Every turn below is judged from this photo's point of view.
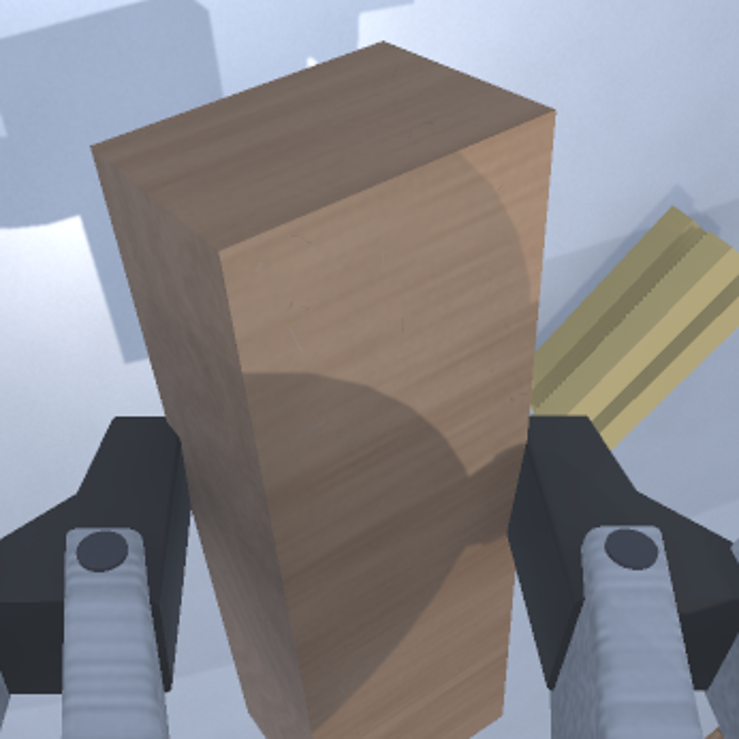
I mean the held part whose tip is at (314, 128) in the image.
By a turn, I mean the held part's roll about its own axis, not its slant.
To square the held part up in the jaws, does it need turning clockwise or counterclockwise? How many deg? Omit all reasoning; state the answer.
Clockwise, 32°
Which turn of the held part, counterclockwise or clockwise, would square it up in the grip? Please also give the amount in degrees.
Clockwise, 32°
